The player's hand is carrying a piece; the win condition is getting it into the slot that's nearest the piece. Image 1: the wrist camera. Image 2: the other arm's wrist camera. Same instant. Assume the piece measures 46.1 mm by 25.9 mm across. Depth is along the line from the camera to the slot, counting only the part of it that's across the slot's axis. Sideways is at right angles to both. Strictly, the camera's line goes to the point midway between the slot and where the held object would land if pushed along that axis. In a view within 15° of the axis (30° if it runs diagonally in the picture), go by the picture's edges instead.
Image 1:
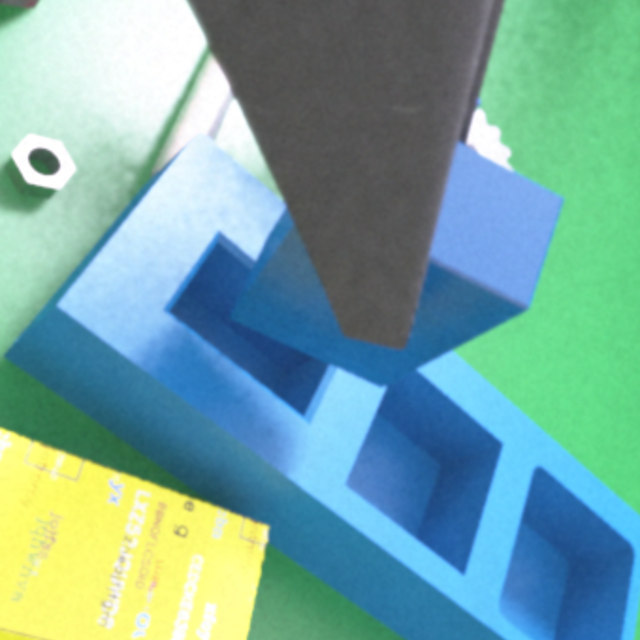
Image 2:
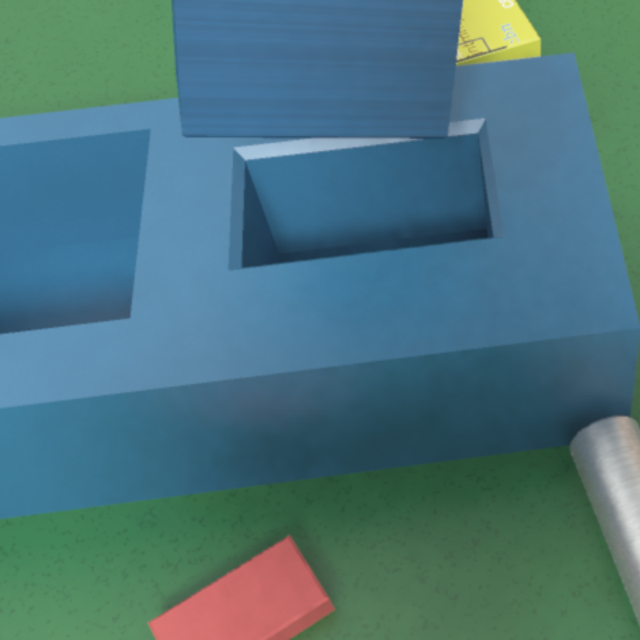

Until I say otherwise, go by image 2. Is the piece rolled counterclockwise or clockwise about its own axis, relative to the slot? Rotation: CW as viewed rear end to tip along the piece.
Counterclockwise
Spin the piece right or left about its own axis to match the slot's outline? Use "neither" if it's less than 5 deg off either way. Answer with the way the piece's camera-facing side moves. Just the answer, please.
Left
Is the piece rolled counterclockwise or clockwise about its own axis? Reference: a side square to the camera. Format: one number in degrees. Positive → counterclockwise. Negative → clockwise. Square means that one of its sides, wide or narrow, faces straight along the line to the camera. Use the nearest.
8
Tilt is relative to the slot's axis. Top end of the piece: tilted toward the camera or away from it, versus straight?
Away
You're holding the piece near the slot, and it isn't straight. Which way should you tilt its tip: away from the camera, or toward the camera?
away
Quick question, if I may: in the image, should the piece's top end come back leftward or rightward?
It should come back 15° leftward.
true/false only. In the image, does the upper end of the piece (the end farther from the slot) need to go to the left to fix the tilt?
true
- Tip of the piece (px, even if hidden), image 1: x=323, y=313
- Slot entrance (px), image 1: x=263, y=326
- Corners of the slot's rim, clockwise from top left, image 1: x=220, y=238, x=343, y=341, x=307, y=415, x=171, y=309
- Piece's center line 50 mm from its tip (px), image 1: x=380, y=259
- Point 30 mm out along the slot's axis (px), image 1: x=322, y=290
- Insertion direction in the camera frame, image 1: [-0.65, 0.36, 0.67]
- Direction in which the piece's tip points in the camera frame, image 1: [-0.36, 0.27, 0.89]
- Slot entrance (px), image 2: x=363, y=190
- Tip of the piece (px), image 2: x=310, y=108
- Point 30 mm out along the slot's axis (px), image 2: x=335, y=73
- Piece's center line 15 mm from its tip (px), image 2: x=312, y=28
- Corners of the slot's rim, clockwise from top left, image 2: x=242, y=153, x=477, y=125, x=493, y=230, x=238, y=261
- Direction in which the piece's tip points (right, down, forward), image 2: [-0.15, 0.78, 0.60]
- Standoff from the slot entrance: 22.8 mm
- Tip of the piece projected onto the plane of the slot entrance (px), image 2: x=333, y=193
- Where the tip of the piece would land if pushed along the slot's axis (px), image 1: x=279, y=339
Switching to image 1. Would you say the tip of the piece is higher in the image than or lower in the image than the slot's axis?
Lower
